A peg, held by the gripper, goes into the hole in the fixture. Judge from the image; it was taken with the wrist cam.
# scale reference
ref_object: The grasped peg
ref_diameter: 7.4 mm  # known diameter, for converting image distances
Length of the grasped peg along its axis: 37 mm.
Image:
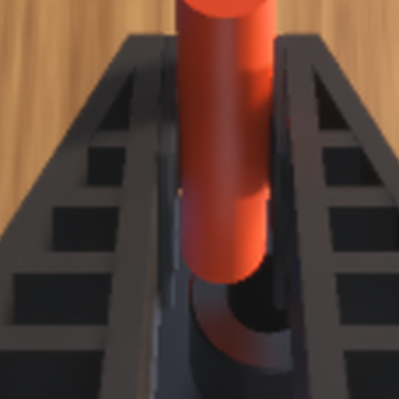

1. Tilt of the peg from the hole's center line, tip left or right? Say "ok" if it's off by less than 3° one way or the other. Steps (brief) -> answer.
Tip at [222, 243]
30 mm back along its center line: [224, 36]
If it were straight, that would be at [223, 36]
The difference has a component of 1.2 px right
At about 13.3 px/mm, that's 1.2 / 13.3 = 0.1 mm
Its rear end leans asin(0.1 / 30) = 0° that way
=> ok

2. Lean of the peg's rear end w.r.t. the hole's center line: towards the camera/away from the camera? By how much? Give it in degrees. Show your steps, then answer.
If it were straight, the peg would be seen about 29° from end-on
It's seen about 29° from end-on
Its rear end leans 29 - 29 = 0°
=> 0°

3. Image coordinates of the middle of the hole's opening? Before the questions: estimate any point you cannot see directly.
[267, 292]

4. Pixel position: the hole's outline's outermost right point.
[309, 293]

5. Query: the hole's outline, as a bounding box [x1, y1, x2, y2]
[226, 253, 309, 333]

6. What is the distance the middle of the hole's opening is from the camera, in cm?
15.6 cm

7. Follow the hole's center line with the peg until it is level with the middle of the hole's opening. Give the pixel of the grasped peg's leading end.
[222, 295]
